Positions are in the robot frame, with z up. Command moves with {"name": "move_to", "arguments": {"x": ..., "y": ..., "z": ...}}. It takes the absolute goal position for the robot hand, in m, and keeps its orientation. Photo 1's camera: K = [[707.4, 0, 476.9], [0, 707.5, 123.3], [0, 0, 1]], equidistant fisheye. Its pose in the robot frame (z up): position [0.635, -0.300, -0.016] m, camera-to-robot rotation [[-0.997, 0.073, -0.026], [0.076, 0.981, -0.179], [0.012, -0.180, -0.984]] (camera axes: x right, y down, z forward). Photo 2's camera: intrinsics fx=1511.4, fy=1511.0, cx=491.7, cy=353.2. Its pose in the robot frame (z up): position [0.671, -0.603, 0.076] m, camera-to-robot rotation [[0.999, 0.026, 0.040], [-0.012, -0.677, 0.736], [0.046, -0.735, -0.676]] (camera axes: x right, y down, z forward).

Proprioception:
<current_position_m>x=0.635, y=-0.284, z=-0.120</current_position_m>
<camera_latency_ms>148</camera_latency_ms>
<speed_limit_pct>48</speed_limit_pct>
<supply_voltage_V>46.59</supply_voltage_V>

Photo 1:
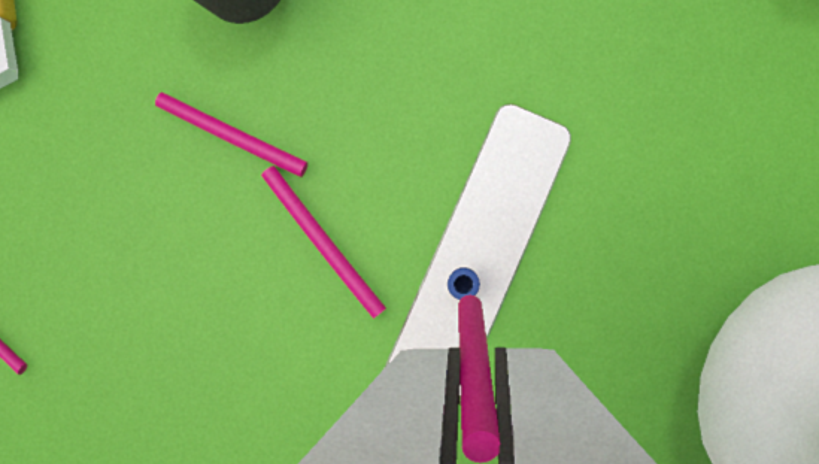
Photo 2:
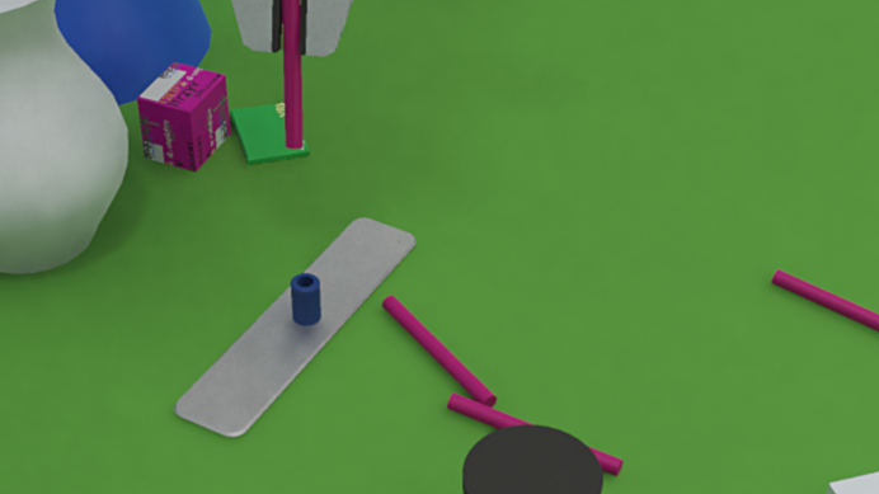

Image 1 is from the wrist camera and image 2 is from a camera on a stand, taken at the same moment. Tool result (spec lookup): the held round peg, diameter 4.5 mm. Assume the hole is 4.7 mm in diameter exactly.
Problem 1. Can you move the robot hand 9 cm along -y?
{"name": "move_to", "arguments": {"x": 0.635, "y": -0.374, "z": -0.120}}
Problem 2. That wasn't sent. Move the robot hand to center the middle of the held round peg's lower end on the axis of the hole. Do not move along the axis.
{"name": "move_to", "arguments": {"x": 0.636, "y": -0.286, "z": -0.120}}
